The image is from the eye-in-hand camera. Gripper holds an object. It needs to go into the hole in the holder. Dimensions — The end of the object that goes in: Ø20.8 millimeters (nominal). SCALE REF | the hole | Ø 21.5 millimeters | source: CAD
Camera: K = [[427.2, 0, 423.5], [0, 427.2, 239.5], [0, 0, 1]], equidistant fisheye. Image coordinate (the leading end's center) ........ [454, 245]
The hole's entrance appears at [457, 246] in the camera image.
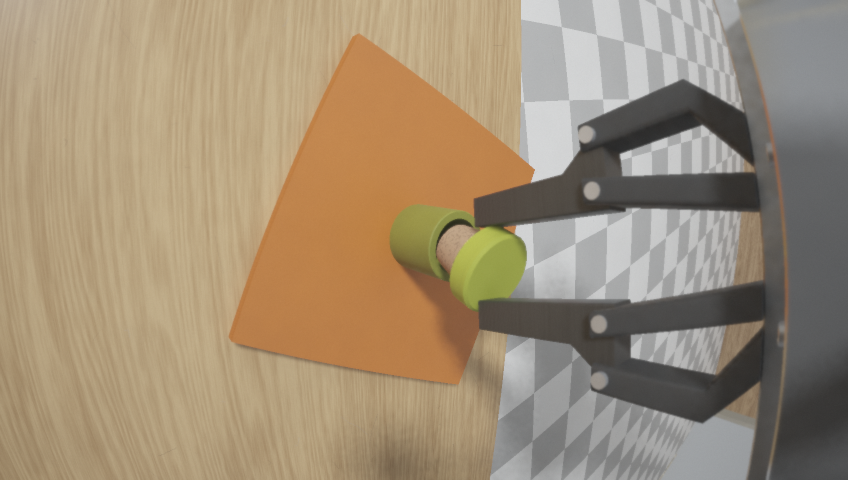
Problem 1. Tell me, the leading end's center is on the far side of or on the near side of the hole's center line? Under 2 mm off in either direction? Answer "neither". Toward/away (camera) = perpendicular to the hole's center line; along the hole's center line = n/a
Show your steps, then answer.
Leading end at [454, 245], hole at [457, 246]
Gap along the axis ≈ 3.4 mm
Pushed straight in, it lands at [448, 244]
Its miss has a component of 9.1 px to the near side
Scale that way ≈ 1.91 px/mm
Offset = 9.1 / 1.91 = 4.8 mm
Answer: Near side
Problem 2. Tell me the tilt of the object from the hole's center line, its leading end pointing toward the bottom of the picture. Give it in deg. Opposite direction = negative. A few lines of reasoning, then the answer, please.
Leading end at [454, 245]
20 mm back along its center line: [491, 271]
If it were straight, that would be at [495, 255]
The difference has a component of 15.9 px toward the bottom of the picture
At about 3.0 px/mm, that's 15.9 / 3.0 = 5.3 mm
Its tail end leans asin(5.3 / 20) = 15° that way, so its leading end points toward the top of the picture
Answer: -15
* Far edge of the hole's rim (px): [475, 251]
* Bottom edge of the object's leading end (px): [445, 265]
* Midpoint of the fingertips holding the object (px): [487, 263]
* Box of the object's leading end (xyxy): [436, 224, 471, 265]
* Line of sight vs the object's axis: 49°
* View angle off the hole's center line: 45°
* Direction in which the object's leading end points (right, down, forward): [-0.58, -0.42, 0.70]
